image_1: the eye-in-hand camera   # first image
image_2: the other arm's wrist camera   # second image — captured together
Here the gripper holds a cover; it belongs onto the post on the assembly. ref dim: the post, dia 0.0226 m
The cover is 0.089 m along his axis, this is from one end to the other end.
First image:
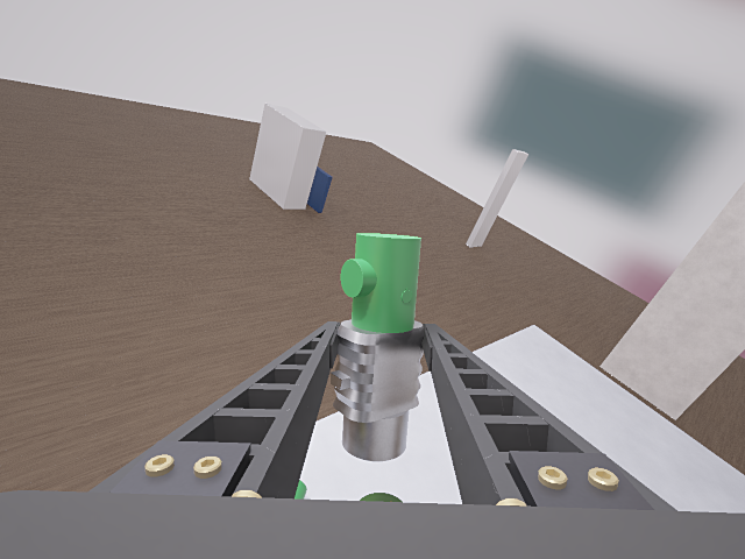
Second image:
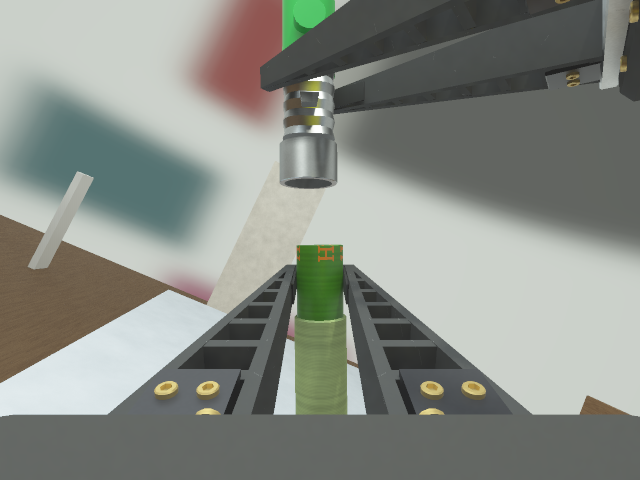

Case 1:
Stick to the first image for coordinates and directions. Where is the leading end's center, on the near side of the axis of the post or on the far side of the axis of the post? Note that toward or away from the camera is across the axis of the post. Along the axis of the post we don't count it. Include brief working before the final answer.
The first image: leading end at (374, 443), post at (380, 510)
The second image: leading end at (308, 183), post at (319, 245)
Let g be the gap along the axis, d the offset away from the first image's camera, and s the offset to the right in the first image
s ≈ -3.5 mm
In the first image it looks 25.3 mm out along the axis: 0.77 g + 0.63 d + 0.01 s = 25.3
In the second image it looks 29.6 mm out along the axis: 1.0 g + 0.01 d + 0.02 s = 29.6
Solving: g = 29.6 mm, d = 4.0 mm
Answer: far side
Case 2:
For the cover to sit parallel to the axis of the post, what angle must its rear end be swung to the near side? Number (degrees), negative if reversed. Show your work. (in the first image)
Leading end at (374, 443)
50 mm back along its center line: (382, 331)
If it were straight, that would be at (375, 331)
The difference has a component of 0.8 px to the far side
At about 0.73 px/mm, that's 0.8 / 0.73 = 1.1 mm
Its rear end leans asin(1.1 / 50) = 1° that way, so its leading end points to the near side
Answer: +1
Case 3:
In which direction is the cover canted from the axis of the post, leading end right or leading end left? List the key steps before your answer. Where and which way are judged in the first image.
Leading end at (374, 443)
50 mm back along its center line: (382, 331)
If it were straight, that would be at (375, 331)
The difference has a component of 6.1 px right
At about 2.42 px/mm, that's 6.1 / 2.42 = 2.5 mm
Its rear end leans asin(2.5 / 50) = 3° that way, so its leading end points left
Answer: left
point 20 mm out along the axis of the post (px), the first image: (381, 468)
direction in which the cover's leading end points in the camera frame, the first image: [-0.07, 0.99, 0.16]
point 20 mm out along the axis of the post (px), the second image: (319, 203)
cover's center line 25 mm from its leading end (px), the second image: (308, 132)
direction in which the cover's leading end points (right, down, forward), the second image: [0.00, 1.00, -0.05]
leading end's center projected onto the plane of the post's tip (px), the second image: (309, 245)
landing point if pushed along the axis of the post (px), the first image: (372, 503)
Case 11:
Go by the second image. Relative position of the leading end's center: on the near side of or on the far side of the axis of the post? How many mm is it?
near side, 0.5 mm
